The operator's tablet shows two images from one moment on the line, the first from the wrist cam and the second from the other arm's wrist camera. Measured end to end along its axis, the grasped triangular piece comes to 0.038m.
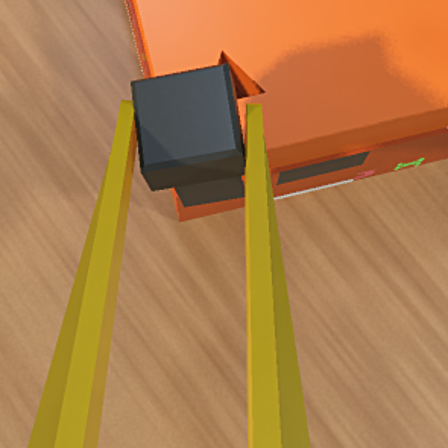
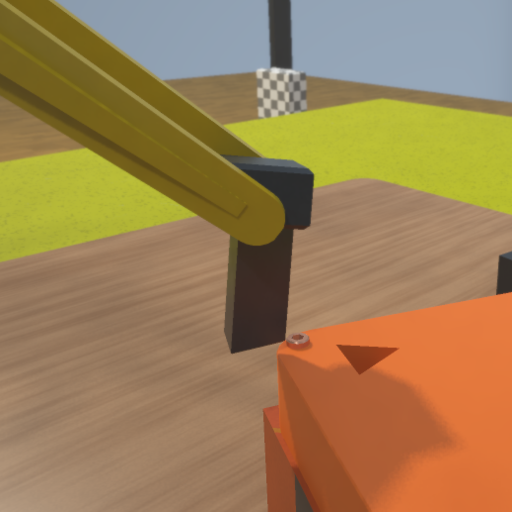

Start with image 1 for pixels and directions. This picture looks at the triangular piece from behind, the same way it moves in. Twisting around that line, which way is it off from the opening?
Clockwise.

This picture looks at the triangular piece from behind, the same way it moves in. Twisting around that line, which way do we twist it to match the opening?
Counterclockwise.

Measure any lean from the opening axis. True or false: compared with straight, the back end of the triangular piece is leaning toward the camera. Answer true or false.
false

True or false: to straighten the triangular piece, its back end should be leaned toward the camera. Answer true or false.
true

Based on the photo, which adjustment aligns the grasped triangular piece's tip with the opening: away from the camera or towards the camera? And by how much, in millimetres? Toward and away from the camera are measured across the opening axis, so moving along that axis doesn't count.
Away, 24.4 mm

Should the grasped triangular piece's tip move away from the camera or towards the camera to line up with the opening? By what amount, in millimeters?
Away, 24.4 mm
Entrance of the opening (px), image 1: (230, 83)
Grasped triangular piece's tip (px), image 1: (213, 185)
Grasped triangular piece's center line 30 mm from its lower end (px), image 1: (191, 131)
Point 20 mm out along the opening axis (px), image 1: (233, 50)
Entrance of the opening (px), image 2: (365, 355)
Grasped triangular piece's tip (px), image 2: (246, 342)
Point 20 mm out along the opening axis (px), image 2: (365, 268)
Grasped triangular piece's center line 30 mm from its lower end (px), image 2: (256, 200)
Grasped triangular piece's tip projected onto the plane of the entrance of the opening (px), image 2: (247, 356)
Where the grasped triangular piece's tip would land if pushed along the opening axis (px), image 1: (213, 188)
